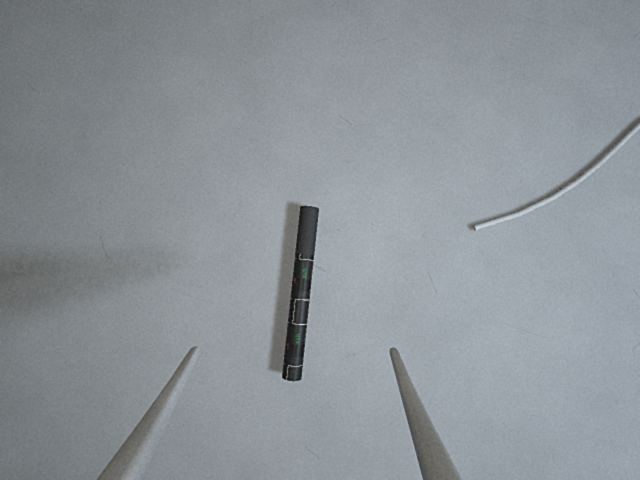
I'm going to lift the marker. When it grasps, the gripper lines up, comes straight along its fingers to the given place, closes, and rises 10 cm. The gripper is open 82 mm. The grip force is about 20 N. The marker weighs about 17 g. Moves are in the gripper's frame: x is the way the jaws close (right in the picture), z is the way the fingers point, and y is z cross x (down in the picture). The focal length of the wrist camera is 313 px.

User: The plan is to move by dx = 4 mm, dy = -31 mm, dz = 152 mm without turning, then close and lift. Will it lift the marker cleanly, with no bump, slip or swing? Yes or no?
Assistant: No

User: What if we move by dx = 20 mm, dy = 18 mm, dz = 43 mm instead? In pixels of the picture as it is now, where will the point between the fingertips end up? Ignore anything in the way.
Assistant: (334, 319)

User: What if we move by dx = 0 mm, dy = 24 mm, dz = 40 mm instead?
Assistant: (300, 330)

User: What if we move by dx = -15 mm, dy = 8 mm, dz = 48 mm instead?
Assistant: (274, 299)

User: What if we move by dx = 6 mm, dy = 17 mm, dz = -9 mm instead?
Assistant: (308, 395)

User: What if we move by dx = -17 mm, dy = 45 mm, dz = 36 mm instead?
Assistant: (272, 363)

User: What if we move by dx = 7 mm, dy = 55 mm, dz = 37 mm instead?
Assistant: (312, 374)

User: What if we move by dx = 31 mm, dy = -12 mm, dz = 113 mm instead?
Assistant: (346, 227)
